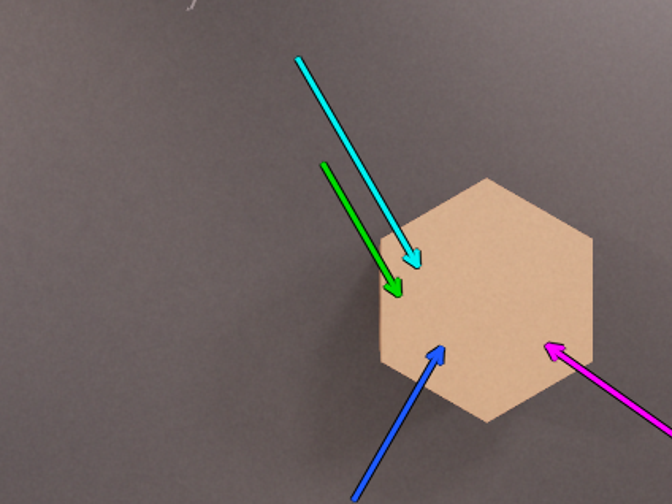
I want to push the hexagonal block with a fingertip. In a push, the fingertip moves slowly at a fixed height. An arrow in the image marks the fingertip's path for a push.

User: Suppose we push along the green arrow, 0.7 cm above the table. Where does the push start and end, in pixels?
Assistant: From (323, 164) to (398, 294)

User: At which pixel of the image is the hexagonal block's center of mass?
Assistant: (476, 298)

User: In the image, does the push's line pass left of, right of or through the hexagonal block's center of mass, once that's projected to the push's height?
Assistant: Left of it

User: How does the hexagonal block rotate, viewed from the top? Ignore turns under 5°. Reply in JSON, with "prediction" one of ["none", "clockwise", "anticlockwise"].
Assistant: {"prediction": "anticlockwise"}
